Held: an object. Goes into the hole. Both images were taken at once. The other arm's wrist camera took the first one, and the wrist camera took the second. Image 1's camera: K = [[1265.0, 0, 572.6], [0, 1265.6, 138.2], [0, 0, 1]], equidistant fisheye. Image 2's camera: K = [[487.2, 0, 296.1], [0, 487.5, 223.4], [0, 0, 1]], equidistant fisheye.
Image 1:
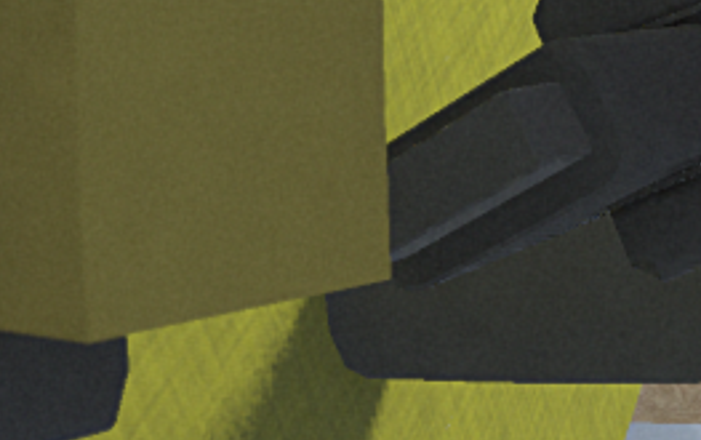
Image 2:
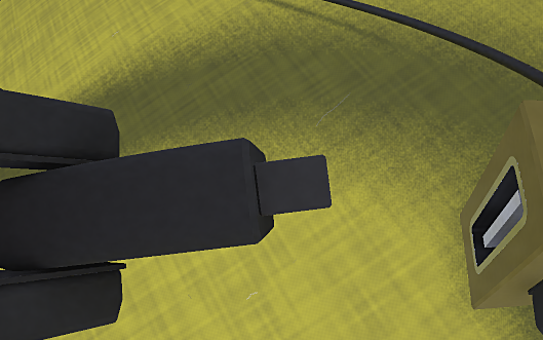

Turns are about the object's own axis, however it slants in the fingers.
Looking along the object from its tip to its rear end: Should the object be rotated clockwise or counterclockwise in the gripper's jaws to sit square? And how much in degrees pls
2 degrees clockwise
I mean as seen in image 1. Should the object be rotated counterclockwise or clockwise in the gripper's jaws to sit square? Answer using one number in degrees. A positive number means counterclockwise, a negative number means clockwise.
-2
